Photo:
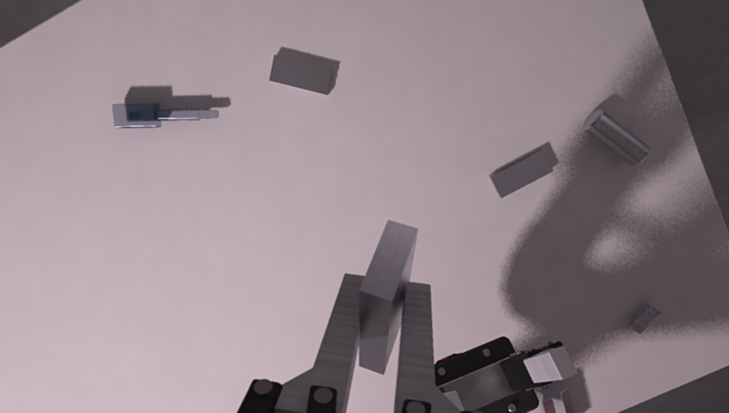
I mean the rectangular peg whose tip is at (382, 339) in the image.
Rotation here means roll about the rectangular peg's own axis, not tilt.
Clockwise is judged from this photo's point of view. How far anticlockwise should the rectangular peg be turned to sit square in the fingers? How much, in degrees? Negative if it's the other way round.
11.6
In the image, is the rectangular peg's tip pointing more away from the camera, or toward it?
away
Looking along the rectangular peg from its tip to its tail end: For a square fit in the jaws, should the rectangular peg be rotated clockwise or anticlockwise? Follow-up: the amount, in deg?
11.6 deg clockwise
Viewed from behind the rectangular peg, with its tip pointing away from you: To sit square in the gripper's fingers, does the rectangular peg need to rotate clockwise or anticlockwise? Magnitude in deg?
11.6 deg anticlockwise
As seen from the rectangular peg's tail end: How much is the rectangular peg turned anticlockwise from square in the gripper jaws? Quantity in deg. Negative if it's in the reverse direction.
-11.6
